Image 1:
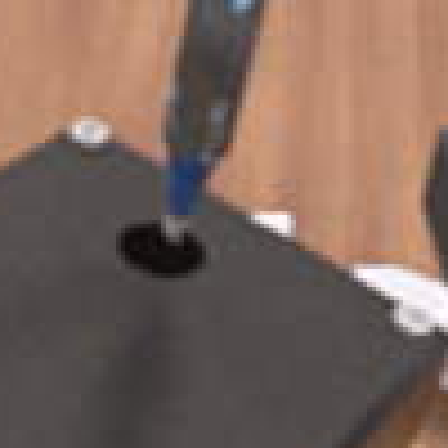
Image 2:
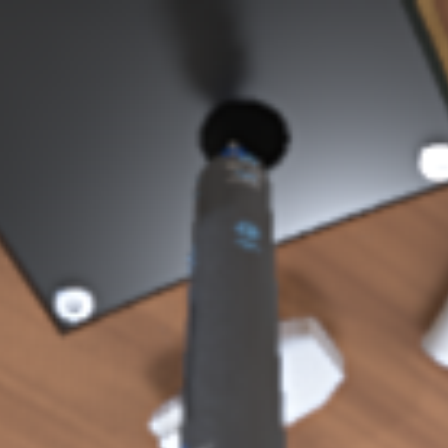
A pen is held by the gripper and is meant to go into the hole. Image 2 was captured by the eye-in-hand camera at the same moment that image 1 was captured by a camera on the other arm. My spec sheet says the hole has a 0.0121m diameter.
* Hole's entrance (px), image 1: (161, 249)
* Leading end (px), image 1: (172, 237)
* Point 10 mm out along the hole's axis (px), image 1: (175, 188)
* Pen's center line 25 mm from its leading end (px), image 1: (211, 73)
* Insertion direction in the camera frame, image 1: [-0.13, 0.81, 0.58]
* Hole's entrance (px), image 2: (244, 138)
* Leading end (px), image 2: (233, 147)
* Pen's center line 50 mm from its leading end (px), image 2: (232, 314)
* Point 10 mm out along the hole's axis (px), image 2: (244, 163)
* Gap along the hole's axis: 3.0 mm
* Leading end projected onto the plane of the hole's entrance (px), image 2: (233, 140)
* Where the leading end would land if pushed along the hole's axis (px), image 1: (168, 255)
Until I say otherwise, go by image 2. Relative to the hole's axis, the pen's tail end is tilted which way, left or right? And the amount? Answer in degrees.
0°
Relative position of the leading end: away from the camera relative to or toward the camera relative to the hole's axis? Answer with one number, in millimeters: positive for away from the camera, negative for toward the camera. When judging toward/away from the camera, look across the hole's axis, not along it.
0.3
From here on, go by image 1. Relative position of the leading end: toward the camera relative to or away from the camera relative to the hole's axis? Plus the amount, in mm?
Toward, 0.9 mm
